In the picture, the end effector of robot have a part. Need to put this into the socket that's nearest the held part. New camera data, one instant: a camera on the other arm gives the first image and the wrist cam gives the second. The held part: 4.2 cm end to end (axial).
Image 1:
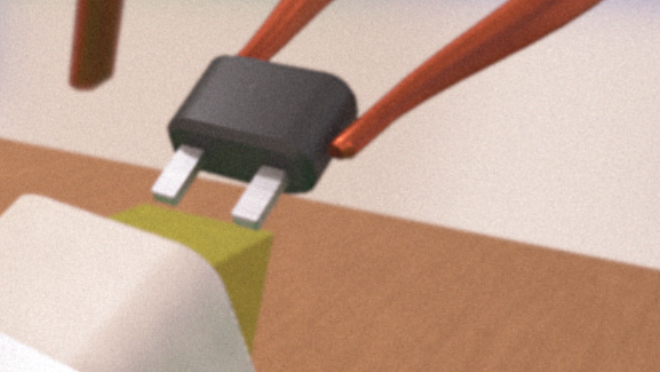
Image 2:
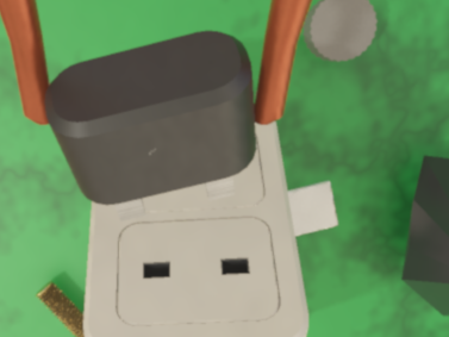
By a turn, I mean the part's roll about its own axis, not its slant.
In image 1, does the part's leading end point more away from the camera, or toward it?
toward
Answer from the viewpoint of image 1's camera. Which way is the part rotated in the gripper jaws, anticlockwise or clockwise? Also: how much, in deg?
9.2 degrees clockwise
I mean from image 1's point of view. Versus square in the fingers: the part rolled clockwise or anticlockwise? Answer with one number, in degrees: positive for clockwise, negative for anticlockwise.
9.2
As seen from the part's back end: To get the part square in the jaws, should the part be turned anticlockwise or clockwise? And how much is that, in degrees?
9.2 degrees clockwise
